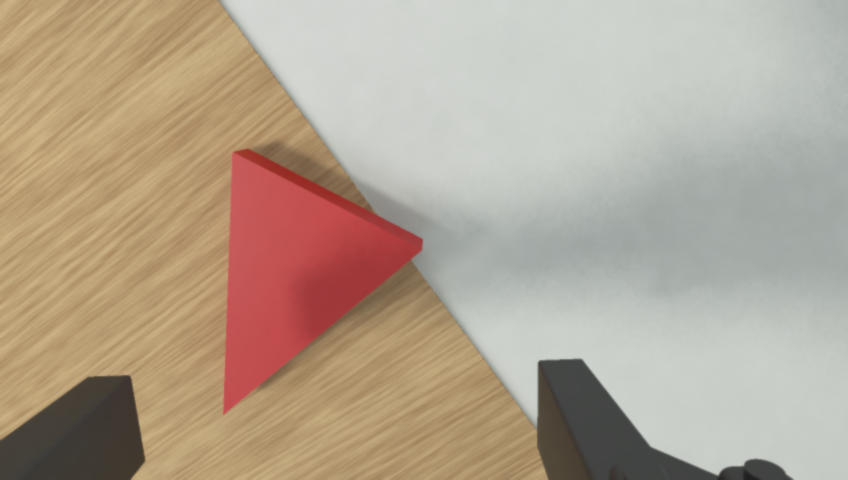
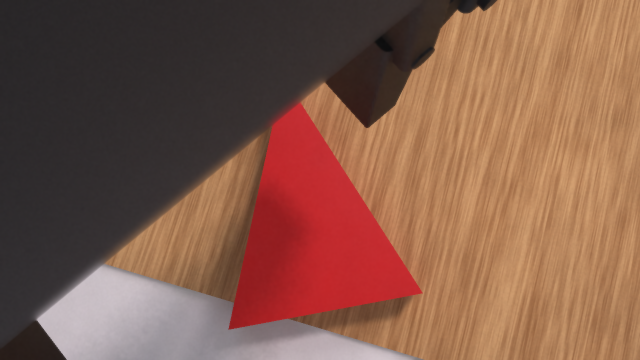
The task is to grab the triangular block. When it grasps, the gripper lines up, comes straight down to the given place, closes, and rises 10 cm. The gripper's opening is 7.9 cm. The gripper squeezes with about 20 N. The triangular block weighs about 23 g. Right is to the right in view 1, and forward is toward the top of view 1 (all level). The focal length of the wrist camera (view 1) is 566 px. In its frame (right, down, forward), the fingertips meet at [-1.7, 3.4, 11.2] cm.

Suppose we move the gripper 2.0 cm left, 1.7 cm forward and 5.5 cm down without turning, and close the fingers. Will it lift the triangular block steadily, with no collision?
Yes

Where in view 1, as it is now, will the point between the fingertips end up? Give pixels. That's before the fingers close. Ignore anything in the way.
[293, 258]

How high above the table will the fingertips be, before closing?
0.5 cm

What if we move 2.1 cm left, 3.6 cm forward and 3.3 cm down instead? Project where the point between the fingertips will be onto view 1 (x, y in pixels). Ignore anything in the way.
[264, 203]

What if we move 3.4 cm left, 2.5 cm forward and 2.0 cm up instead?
[90, 331]
